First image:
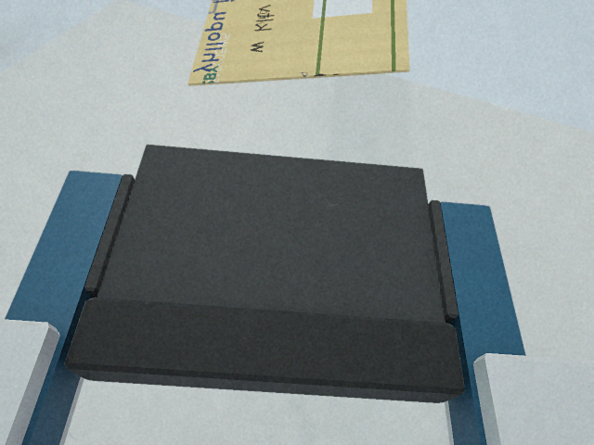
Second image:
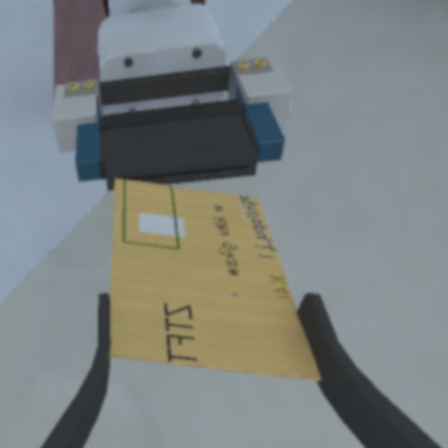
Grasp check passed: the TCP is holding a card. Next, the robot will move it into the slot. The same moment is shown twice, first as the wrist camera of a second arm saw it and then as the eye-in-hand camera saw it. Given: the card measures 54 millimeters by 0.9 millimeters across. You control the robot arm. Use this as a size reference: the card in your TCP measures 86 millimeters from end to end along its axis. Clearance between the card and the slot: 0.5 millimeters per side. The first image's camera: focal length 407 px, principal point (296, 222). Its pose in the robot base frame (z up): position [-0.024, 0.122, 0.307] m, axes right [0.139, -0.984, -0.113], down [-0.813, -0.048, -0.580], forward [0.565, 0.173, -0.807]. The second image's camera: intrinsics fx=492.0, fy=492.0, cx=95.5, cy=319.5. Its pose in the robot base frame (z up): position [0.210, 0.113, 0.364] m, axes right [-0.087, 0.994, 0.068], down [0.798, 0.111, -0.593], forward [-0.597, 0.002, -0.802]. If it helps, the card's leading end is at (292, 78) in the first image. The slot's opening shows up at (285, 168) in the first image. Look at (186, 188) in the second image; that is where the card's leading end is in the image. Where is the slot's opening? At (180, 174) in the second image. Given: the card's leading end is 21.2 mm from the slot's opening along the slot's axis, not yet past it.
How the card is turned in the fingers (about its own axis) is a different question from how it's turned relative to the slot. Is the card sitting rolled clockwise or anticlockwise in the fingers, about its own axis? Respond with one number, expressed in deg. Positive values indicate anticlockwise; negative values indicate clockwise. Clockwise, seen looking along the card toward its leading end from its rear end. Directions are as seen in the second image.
-7
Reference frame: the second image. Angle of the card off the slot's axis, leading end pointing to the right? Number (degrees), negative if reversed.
1
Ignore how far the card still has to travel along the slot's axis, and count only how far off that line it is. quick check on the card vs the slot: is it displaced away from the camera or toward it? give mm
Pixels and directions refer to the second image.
toward the camera, 7.8 mm
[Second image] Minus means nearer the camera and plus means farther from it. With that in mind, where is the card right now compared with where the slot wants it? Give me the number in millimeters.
-7.8 mm
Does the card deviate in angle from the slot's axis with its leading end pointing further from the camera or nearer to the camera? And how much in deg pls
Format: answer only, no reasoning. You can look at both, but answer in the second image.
further, 5°
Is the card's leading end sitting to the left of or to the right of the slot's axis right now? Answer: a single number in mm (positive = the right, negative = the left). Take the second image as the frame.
1.3
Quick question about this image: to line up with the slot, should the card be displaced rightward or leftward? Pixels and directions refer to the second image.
It should be displaced leftward.
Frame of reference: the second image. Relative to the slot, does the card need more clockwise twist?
No.
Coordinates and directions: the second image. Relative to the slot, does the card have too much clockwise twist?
Yes.
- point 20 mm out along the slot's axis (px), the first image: (290, 107)
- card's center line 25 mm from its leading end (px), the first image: (302, 10)
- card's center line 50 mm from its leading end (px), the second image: (200, 275)
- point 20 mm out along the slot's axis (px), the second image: (186, 204)
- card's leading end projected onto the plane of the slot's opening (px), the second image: (180, 157)
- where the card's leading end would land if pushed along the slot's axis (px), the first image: (287, 144)
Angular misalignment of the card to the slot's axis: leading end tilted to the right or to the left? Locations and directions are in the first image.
left
